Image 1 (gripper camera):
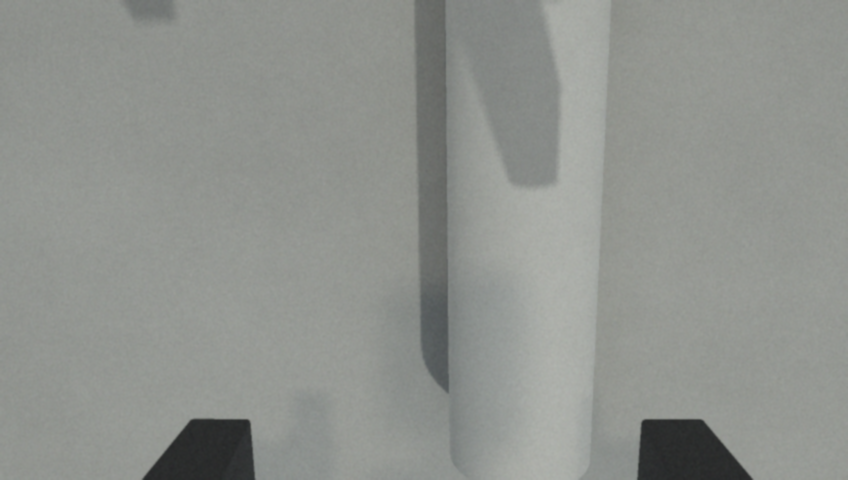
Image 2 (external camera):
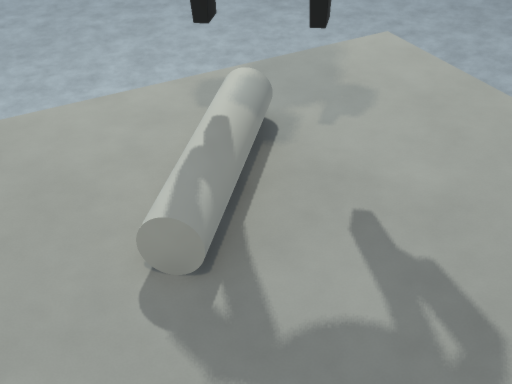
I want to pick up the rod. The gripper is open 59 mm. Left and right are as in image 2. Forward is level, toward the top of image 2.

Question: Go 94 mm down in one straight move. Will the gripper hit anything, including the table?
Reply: Yes.
